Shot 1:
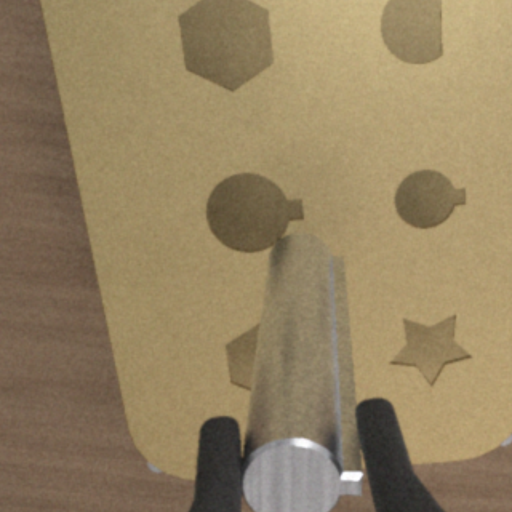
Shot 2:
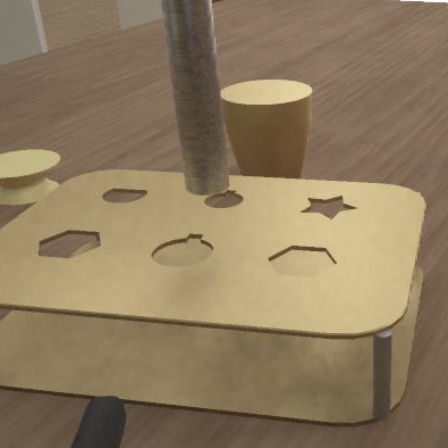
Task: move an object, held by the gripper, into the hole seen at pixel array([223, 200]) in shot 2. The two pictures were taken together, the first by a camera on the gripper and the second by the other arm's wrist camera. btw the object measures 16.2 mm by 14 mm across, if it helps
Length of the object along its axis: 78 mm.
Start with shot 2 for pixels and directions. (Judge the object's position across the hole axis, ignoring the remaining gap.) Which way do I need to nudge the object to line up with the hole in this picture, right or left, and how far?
Right, 5.0 mm
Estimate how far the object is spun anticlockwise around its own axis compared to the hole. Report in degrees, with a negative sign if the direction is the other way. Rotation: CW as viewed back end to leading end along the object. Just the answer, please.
-6.8
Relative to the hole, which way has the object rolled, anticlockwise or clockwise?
clockwise
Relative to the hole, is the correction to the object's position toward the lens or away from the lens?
Away from the lens
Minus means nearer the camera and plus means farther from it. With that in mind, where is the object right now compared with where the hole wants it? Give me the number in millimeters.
-29.5 mm
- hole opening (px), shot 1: (425, 199)
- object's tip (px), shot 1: (300, 262)
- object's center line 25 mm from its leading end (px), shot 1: (298, 311)
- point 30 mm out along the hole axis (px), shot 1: (443, 245)
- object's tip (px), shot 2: (207, 187)
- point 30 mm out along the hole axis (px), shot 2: (215, 120)
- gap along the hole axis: 17.4 mm
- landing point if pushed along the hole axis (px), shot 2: (213, 236)
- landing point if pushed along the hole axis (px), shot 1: (301, 234)
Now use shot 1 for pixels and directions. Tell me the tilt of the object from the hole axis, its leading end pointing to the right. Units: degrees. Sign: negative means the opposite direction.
0.0
